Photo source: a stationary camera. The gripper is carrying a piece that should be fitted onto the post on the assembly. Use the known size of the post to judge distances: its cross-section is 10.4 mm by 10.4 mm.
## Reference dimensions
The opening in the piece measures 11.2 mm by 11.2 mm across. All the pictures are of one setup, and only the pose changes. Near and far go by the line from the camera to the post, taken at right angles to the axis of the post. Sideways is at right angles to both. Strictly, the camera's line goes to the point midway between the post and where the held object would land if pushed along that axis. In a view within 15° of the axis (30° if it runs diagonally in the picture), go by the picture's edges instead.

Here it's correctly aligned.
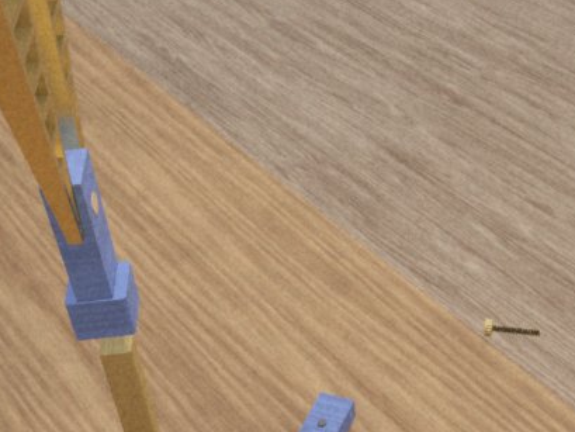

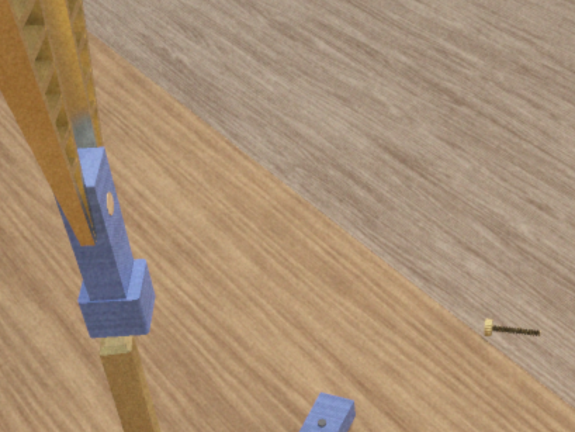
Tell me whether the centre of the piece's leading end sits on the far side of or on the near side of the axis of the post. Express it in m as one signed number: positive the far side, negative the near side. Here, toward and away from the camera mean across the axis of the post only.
-0.0043
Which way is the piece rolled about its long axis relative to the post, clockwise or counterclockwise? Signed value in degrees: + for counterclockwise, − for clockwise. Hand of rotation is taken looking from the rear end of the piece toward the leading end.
-4
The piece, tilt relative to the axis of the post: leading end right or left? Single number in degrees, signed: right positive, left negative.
0
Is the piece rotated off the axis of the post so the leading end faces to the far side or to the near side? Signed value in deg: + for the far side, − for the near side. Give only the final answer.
2
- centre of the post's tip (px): (114, 338)

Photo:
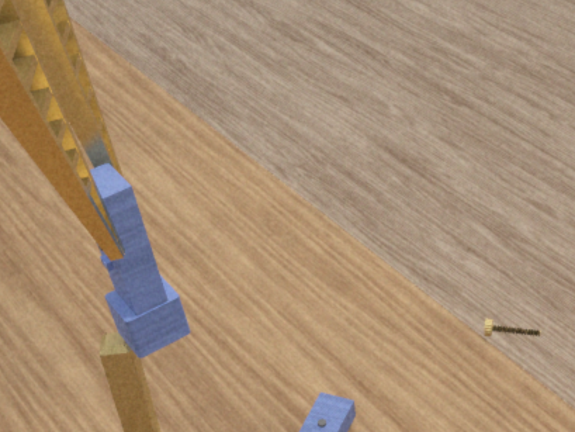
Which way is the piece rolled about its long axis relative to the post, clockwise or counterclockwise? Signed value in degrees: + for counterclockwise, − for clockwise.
29
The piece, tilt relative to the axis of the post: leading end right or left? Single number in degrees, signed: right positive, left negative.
3
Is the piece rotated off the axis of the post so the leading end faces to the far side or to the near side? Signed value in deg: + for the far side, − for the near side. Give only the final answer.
-4
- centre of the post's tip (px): (114, 338)

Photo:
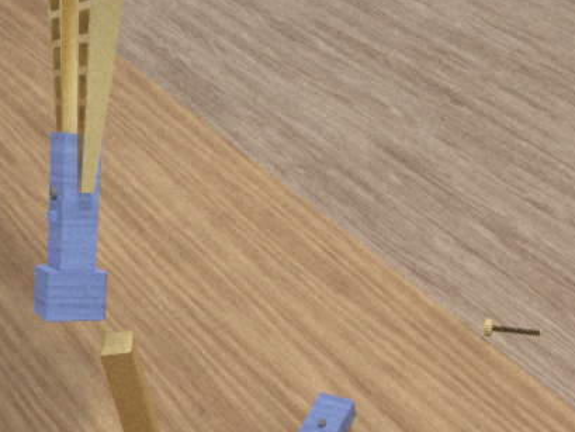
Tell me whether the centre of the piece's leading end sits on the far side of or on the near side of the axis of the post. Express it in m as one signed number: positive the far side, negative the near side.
0.0076
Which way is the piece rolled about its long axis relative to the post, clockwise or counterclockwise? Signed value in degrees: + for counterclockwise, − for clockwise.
24
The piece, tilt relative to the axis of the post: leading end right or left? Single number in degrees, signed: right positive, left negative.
-19
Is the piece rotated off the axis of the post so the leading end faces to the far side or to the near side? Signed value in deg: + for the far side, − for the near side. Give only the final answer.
-29
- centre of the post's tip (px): (114, 338)

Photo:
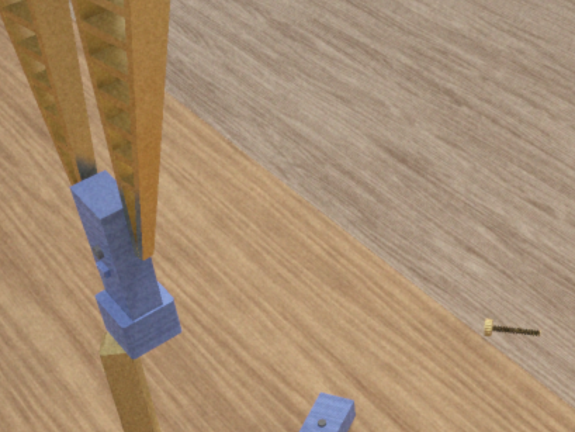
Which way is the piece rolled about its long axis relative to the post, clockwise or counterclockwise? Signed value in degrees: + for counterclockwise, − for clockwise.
33
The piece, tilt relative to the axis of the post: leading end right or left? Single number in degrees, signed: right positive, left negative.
1
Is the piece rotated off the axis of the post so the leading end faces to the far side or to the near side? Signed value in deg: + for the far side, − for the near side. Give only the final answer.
5
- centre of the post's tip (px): (114, 338)

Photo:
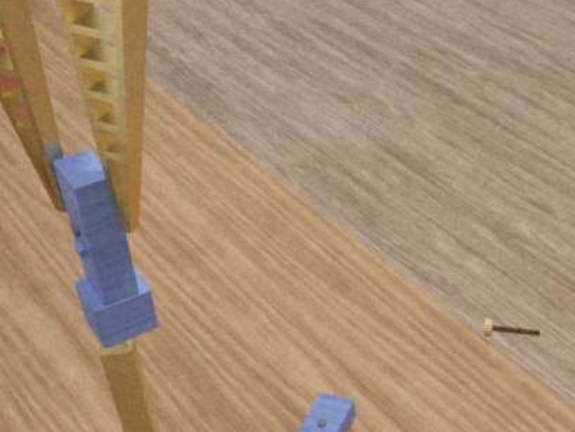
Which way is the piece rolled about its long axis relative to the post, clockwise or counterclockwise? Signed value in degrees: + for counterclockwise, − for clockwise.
27
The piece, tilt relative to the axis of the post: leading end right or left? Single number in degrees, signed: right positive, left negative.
-1
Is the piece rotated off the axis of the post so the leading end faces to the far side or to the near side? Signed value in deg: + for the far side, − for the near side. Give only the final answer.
-2
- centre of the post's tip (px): (114, 338)

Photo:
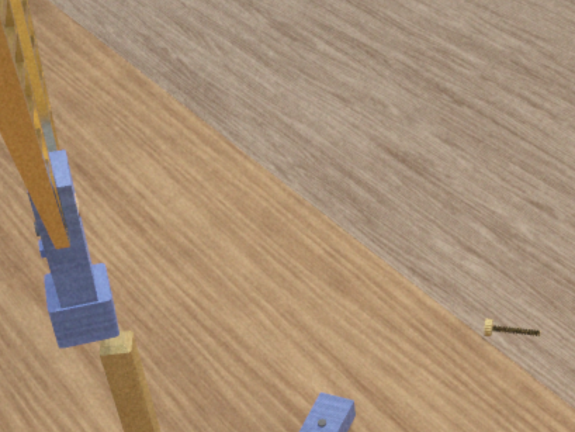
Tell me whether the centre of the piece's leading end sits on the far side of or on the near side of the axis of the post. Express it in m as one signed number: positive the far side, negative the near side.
-0.0026
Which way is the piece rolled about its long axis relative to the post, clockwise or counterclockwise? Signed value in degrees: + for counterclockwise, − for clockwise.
12
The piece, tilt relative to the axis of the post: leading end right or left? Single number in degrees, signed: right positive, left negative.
-2
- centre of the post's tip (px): (114, 338)

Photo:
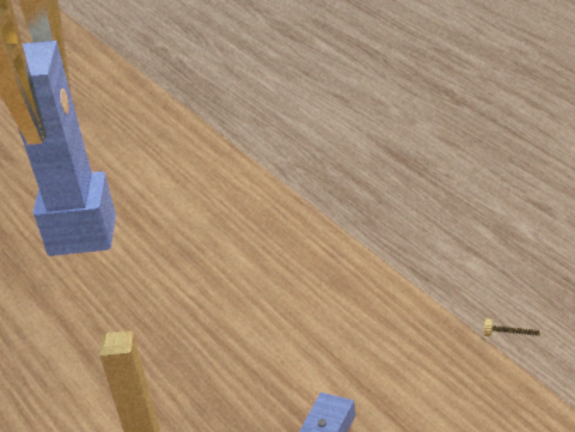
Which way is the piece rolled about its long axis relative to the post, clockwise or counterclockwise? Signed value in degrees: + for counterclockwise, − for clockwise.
0
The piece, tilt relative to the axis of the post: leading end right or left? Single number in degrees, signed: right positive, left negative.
0
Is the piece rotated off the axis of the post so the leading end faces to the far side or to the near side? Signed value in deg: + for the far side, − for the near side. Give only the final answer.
0
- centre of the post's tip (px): (114, 338)
